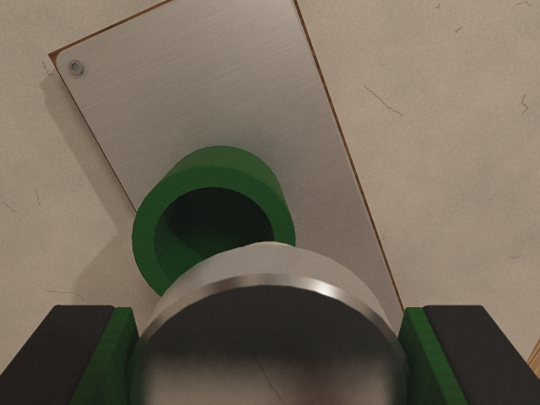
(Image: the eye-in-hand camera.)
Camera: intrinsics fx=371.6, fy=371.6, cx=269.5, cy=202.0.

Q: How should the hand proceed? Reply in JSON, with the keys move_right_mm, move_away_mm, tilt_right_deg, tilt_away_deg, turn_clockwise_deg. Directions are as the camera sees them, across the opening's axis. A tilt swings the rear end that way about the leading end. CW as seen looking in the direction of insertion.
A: {"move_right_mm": -12.3, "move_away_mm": -4.9, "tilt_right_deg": 3, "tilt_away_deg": 0, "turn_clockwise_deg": 0}
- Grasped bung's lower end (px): (268, 294)
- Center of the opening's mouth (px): (214, 245)
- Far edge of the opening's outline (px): (214, 298)
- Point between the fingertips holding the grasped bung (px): (268, 357)
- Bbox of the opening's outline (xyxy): [153, 187, 274, 298]
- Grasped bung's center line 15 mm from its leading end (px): (268, 340)
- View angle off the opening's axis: 24°
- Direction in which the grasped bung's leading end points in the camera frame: [0.00, -0.29, 0.96]
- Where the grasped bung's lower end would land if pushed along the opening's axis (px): (265, 265)
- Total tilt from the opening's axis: 3°
